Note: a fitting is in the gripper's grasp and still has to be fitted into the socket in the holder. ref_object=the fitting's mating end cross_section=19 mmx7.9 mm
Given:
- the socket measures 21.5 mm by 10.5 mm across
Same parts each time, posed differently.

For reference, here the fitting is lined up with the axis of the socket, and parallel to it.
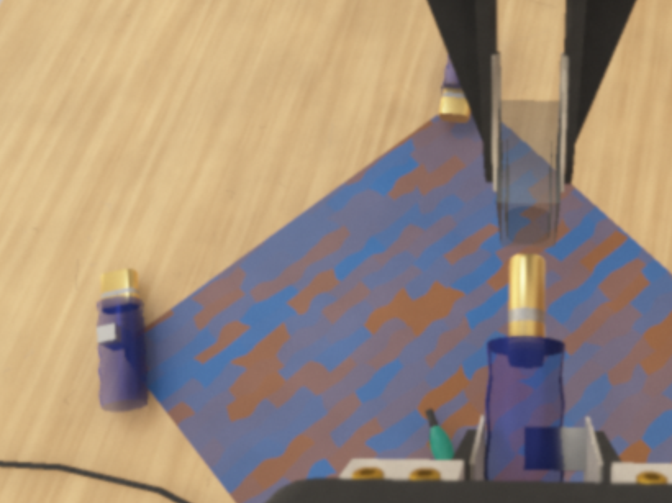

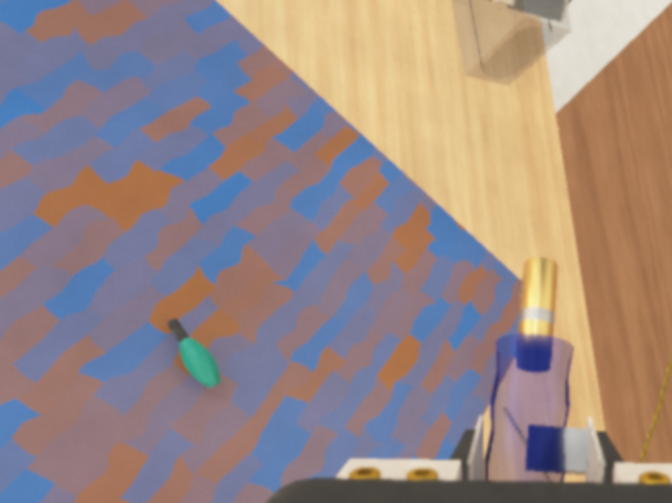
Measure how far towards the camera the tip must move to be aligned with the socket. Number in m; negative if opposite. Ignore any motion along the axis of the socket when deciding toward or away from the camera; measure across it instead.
0.002
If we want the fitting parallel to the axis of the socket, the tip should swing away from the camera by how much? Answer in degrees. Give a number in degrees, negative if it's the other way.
-14
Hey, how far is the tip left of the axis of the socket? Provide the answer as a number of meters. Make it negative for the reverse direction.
0.004
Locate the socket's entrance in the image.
[516, 54]
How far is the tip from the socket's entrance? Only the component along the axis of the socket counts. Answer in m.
0.053 m

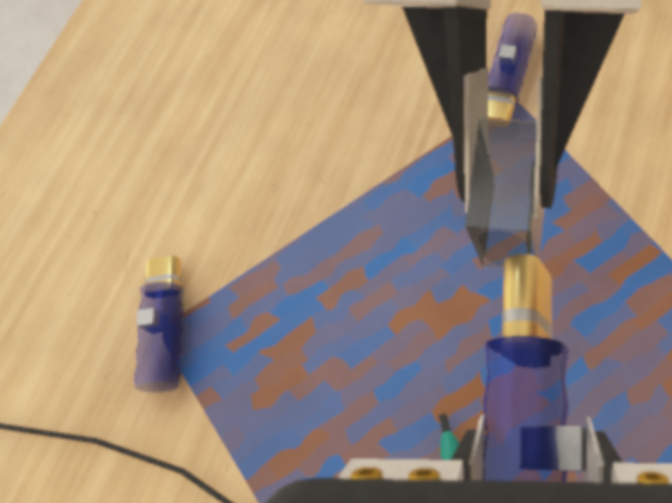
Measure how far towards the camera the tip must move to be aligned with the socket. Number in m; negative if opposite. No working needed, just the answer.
0.003
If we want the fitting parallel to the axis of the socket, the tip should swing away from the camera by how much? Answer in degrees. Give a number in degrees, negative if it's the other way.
-1
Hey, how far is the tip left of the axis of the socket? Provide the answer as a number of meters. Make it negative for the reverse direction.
-0.006
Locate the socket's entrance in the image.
[504, 250]
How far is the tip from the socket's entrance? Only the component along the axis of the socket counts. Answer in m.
0.002 m

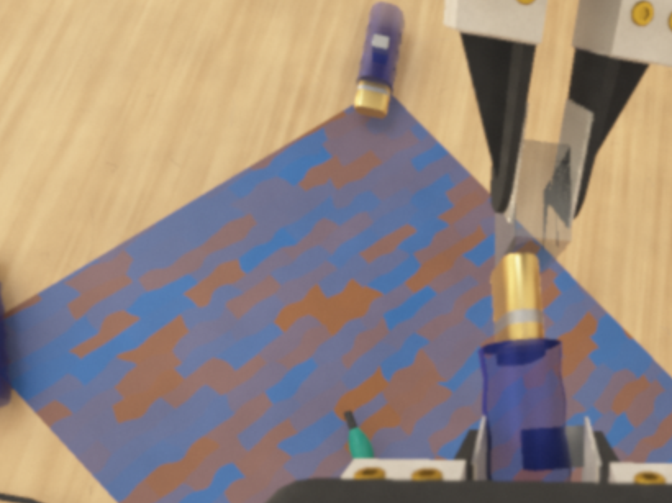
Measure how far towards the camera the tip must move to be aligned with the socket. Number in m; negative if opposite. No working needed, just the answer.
-0.015
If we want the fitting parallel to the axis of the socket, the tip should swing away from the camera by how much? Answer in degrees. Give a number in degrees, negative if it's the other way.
3
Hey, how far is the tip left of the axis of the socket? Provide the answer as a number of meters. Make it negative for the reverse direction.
0.004
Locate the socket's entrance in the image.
[530, 256]
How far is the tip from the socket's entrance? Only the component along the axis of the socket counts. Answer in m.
0.008 m

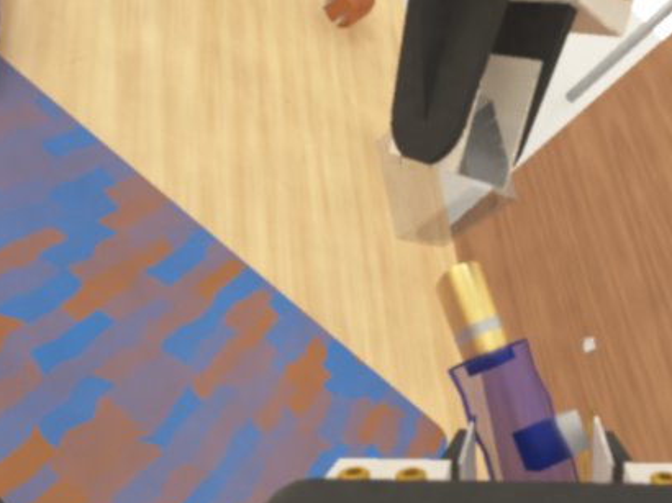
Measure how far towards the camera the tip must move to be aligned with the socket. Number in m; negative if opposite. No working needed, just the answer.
0.003
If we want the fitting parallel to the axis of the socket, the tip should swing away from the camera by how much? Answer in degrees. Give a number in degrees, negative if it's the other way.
9
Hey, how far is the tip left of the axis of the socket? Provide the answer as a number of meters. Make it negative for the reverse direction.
0.003
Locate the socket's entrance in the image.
[455, 219]
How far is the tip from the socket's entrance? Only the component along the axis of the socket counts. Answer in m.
0.011 m

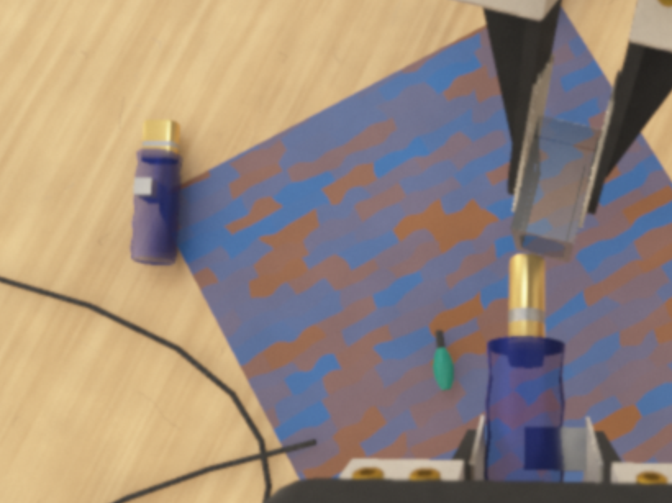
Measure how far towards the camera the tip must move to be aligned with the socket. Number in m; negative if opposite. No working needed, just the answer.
0.000
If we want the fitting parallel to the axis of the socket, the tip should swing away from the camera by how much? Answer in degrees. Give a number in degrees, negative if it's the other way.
-12
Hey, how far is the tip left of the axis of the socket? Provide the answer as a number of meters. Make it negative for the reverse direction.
0.002
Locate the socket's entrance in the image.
[542, 246]
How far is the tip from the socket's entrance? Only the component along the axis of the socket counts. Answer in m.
0.006 m

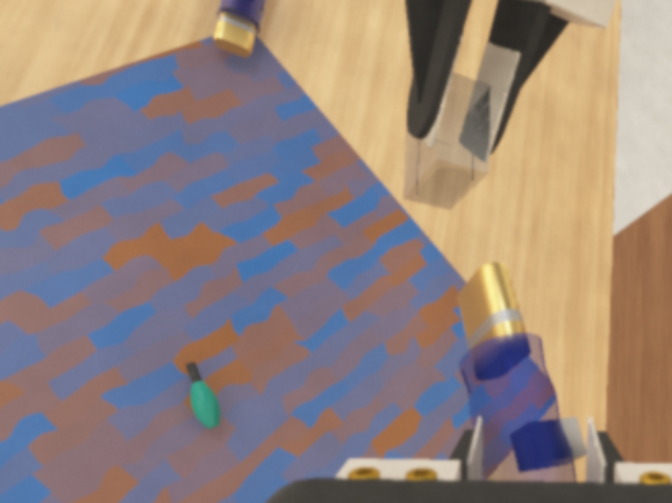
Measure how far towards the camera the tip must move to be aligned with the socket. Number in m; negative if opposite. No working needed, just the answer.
-0.009
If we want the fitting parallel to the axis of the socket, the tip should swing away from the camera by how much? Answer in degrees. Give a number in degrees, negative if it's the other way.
-10
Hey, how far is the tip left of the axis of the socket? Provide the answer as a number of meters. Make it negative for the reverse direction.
-0.010
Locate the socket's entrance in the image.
[444, 186]
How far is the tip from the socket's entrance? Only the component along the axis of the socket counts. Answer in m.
0.028 m

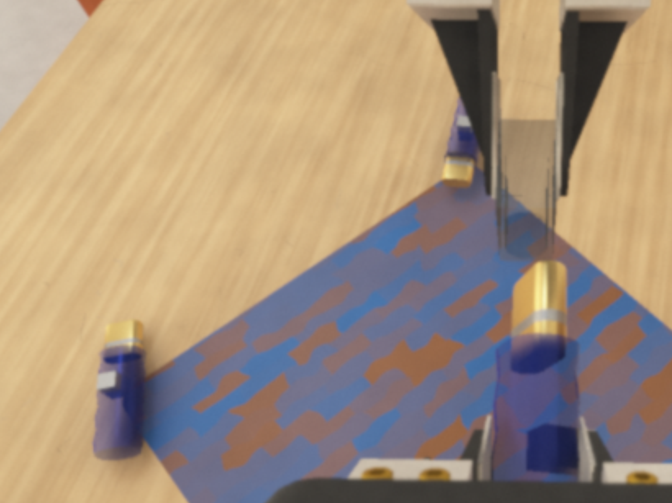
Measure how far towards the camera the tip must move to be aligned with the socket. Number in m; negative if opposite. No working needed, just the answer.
0.002
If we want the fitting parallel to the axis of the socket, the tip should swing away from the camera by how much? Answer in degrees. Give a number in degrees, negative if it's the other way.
0
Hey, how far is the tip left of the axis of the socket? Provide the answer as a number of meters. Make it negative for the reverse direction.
-0.003
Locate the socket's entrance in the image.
[526, 236]
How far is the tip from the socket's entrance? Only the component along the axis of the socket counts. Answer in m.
0.010 m
